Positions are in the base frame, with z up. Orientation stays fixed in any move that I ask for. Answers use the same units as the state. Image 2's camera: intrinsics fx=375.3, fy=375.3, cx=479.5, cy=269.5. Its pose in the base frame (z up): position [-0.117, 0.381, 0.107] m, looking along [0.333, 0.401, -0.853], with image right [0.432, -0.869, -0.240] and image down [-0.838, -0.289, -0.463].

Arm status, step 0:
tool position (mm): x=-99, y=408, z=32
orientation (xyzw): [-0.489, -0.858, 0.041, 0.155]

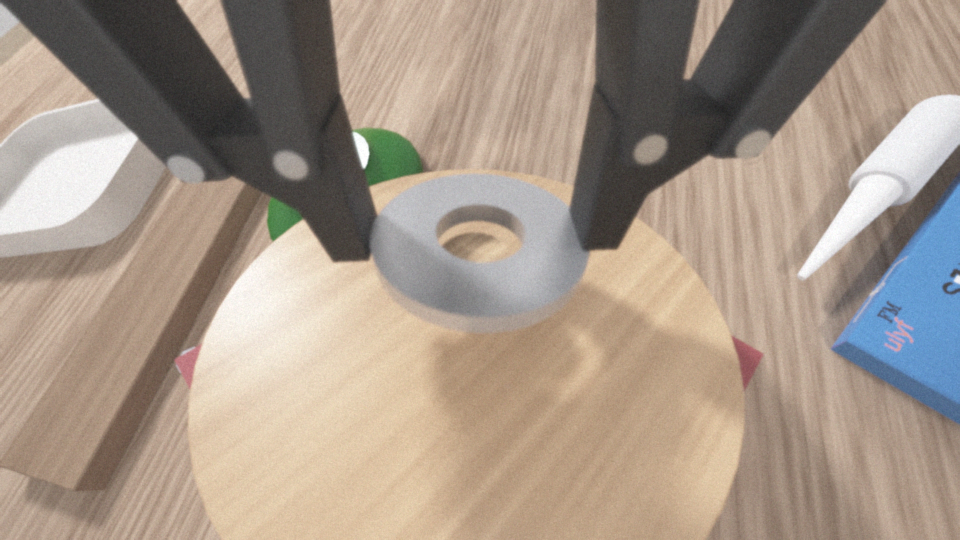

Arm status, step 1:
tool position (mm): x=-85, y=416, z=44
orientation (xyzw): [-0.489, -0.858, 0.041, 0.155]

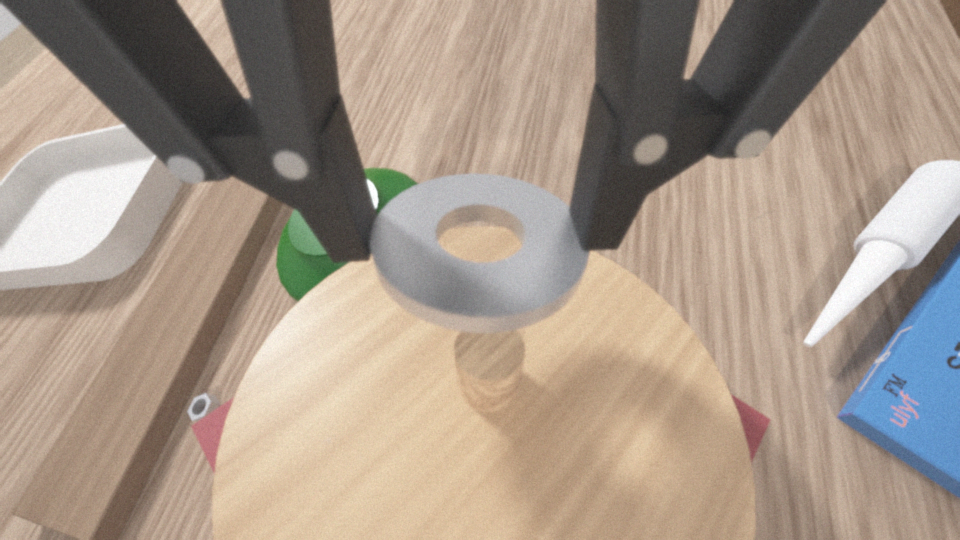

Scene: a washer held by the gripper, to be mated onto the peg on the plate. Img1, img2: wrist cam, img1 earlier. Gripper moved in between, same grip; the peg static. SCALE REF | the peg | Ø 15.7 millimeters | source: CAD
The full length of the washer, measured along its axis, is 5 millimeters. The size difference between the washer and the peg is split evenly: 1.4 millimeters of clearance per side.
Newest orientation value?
[-0.489, -0.858, 0.041, 0.155]
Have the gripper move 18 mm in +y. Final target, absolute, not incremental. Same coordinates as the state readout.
x=-85, y=434, z=44
